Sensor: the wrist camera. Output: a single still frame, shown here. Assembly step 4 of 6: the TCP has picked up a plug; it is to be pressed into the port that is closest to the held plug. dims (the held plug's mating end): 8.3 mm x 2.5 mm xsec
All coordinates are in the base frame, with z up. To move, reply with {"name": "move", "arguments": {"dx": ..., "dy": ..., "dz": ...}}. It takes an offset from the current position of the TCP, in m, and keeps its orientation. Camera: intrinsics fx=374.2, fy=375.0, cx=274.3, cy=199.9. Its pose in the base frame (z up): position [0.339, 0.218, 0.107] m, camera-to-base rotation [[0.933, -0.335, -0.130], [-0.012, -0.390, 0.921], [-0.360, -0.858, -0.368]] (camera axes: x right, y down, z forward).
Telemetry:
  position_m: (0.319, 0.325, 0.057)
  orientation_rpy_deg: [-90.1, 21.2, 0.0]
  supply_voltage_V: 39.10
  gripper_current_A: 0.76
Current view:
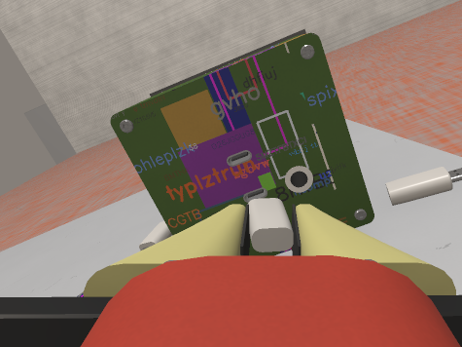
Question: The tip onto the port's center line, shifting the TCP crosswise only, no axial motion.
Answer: {"name": "move", "arguments": {"dx": -0.004, "dy": 0.000, "dz": 0.000}}
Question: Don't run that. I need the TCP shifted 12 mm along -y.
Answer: {"name": "move", "arguments": {"dx": 0.000, "dy": -0.012, "dz": 0.000}}
